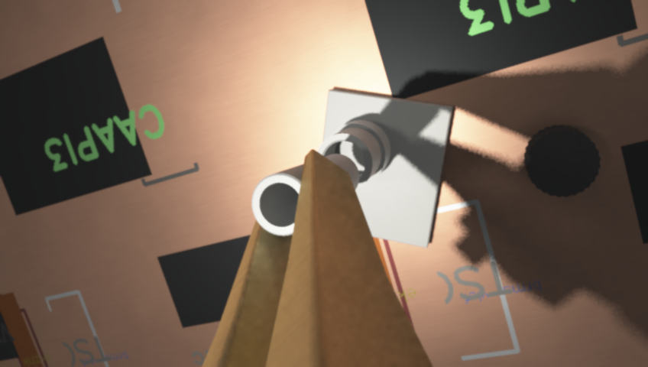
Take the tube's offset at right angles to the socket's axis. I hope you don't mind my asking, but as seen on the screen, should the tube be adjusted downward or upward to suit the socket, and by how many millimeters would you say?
Upward, 2.2 mm
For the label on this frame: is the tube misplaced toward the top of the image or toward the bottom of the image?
Bottom
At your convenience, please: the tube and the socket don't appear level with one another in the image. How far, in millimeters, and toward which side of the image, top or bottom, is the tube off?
Toward the bottom, 2.2 mm
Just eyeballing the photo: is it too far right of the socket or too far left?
It's too far right.
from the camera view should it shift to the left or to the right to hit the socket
to the left
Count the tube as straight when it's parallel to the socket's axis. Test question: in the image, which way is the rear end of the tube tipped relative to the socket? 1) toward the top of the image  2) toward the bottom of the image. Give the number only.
1
